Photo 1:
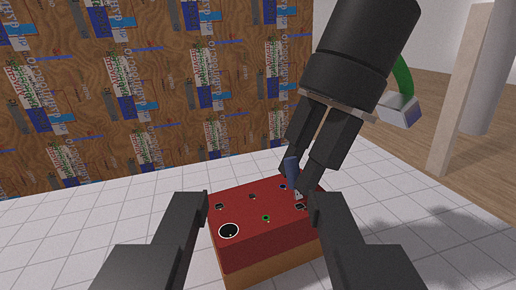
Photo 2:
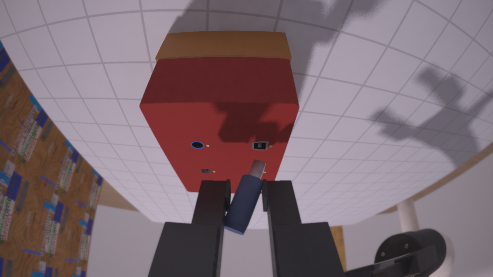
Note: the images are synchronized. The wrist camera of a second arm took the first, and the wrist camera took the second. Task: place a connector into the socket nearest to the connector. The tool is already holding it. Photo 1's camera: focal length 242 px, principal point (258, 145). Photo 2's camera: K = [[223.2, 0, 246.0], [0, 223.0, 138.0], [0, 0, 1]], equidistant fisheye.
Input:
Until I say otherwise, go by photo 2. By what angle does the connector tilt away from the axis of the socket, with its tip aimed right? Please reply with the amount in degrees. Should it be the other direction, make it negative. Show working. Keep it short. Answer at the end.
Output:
Tip at (259, 163)
30 mm back along its center line: (241, 208)
If it were straight, that would be at (261, 211)
The difference has a component of 19.2 px left
At about 1.83 px/mm, that's 19.2 / 1.83 = 10.5 mm
Its rear end leans asin(10.5 / 30) = 20° that way, so its tip points right
So: +20
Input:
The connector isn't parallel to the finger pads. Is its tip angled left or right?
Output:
right
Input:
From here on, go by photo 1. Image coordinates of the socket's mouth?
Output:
(299, 206)
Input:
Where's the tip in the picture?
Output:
(297, 198)
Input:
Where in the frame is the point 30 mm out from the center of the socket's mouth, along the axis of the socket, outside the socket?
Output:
(299, 182)
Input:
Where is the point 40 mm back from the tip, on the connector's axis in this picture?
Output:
(290, 161)
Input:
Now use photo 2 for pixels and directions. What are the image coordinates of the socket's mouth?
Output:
(259, 145)
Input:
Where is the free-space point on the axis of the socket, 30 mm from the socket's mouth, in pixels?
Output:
(261, 191)
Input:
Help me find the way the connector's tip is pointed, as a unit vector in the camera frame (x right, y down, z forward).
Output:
[0.35, -0.79, 0.51]
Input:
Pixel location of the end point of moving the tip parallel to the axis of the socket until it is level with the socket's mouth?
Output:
(259, 147)
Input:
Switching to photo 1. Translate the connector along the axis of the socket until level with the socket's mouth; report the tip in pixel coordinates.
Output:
(297, 206)
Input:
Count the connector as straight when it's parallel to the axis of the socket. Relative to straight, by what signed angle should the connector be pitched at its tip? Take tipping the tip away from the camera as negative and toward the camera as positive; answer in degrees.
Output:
-18°
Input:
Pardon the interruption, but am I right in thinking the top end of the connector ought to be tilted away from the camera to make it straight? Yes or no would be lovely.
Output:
No
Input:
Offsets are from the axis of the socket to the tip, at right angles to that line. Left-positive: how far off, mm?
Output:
1.7 mm
